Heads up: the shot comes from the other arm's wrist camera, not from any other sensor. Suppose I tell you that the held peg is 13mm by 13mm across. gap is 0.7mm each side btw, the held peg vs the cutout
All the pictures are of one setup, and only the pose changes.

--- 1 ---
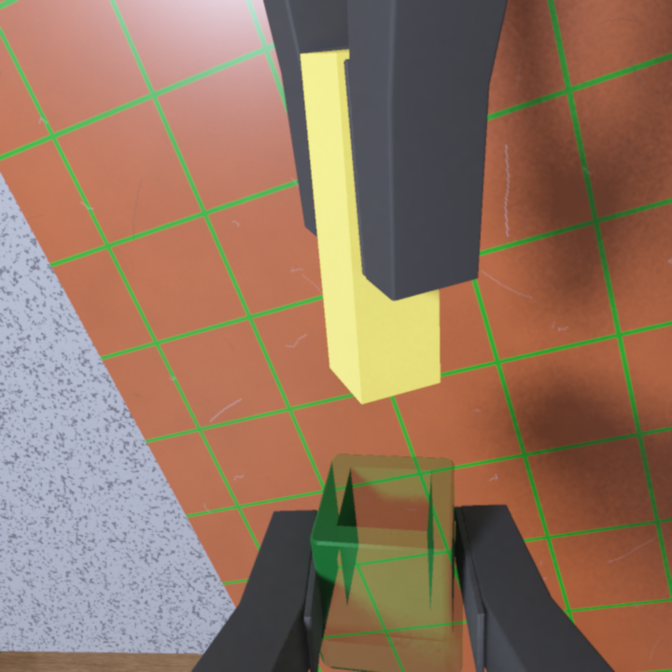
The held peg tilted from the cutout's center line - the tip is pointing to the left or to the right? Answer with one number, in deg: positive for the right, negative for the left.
-1

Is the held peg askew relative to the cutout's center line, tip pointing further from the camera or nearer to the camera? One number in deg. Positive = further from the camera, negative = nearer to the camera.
-3

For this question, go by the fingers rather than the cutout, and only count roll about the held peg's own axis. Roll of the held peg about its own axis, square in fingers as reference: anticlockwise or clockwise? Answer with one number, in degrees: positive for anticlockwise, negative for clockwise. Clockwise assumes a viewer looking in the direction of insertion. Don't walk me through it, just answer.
0

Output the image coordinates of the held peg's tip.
[383, 374]

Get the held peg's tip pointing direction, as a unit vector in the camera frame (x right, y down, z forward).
[0.08, 0.90, 0.42]

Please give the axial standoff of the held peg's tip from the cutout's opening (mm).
20.9

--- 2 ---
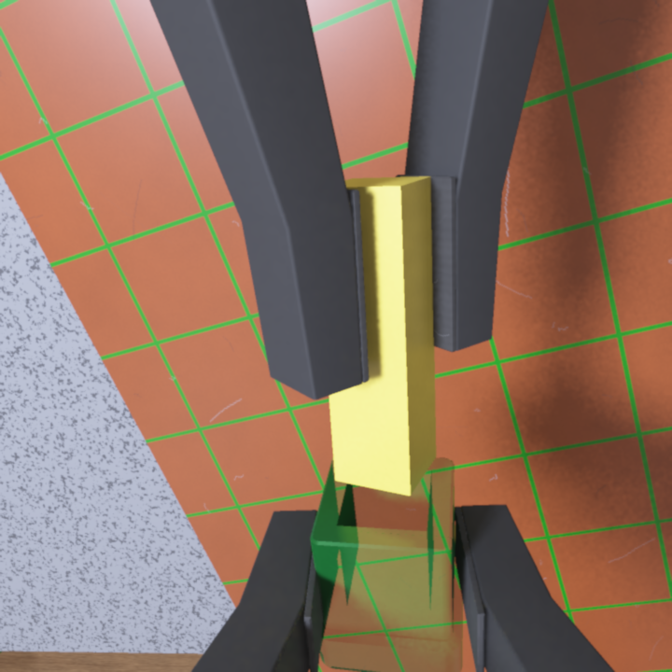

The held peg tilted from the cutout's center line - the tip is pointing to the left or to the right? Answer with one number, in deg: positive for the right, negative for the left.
-2

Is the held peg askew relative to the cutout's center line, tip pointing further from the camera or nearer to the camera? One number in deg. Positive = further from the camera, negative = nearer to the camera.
-10

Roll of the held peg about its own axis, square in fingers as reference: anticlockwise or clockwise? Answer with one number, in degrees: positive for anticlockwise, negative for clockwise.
28

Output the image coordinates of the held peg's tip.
[387, 468]

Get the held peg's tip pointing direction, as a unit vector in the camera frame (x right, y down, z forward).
[0.06, 0.95, 0.31]

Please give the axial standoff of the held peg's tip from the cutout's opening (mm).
3.6

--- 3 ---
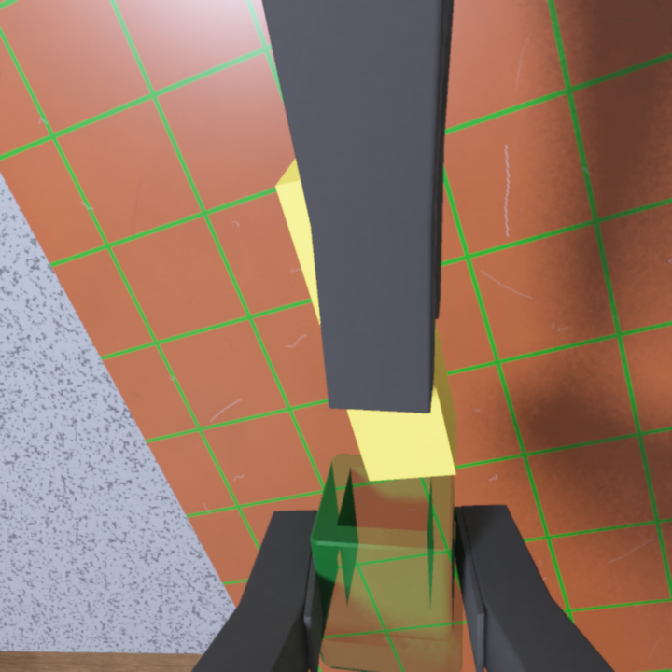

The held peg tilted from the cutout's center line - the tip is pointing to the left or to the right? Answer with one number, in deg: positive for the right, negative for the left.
9

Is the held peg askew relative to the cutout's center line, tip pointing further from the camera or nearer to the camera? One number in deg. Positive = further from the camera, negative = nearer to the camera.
2

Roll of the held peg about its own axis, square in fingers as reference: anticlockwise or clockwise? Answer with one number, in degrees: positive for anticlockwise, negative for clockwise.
0

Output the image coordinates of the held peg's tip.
[414, 448]

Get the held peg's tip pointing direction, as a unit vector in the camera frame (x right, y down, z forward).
[0.26, 0.84, 0.49]

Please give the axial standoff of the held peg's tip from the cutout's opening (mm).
10.6
